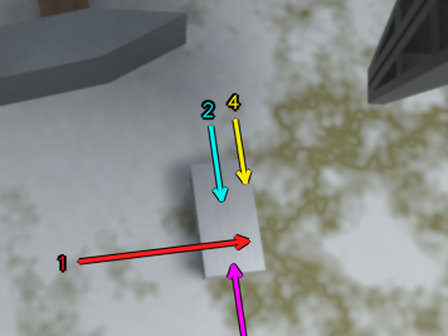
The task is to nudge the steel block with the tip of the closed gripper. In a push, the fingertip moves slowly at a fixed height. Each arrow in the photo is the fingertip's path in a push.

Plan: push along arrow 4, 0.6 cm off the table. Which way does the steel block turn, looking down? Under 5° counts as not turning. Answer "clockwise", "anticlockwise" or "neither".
clockwise
